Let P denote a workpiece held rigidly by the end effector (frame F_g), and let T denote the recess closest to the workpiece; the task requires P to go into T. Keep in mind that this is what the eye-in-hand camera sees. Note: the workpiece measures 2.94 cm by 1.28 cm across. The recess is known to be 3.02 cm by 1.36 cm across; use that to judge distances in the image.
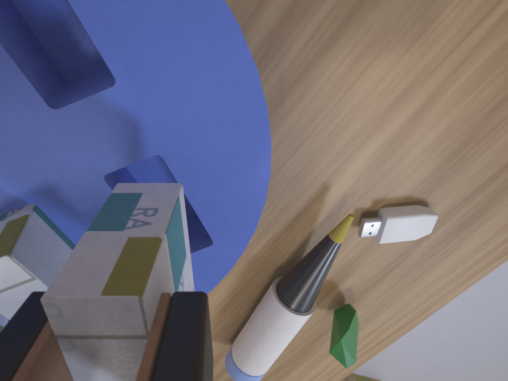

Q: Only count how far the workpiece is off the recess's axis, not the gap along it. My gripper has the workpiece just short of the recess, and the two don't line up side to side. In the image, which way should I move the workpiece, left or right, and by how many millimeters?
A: Right, 0.7 mm

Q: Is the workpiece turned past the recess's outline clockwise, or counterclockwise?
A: clockwise

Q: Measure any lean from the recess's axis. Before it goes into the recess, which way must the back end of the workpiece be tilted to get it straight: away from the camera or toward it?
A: The back end must be tilted 5° away from the camera.

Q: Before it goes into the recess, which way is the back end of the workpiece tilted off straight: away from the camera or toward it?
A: The back end is tilted 5° toward the camera.

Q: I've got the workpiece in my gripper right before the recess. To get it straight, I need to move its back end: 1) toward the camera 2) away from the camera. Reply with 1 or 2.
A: 2

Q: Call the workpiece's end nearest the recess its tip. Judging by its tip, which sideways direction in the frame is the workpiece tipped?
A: Right

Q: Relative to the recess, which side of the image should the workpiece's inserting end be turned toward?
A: Left

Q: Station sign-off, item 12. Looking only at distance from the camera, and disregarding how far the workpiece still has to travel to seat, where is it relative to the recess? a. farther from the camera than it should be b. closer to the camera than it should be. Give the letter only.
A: b

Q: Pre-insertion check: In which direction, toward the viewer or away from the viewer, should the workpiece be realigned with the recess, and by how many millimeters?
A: Away from the viewer, 1.2 mm
